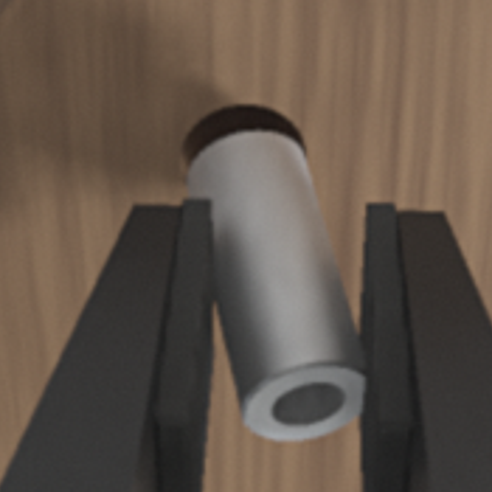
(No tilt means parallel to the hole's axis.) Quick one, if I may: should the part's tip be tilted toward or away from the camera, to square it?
Away
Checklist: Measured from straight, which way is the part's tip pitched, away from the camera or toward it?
The tip is pitched 18° toward the camera.
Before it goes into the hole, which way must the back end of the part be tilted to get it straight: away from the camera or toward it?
The back end must be tilted 18° toward the camera.
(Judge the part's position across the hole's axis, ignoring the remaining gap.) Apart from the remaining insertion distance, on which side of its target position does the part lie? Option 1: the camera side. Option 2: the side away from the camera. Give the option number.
1
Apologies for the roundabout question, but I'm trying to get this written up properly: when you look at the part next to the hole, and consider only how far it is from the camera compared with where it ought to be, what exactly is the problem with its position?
It's too close to the camera
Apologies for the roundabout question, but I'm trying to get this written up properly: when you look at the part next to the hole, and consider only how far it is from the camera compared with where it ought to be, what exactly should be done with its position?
Move it farther from the camera
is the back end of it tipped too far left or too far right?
right
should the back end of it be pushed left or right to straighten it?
left
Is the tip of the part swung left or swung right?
It's swung left.
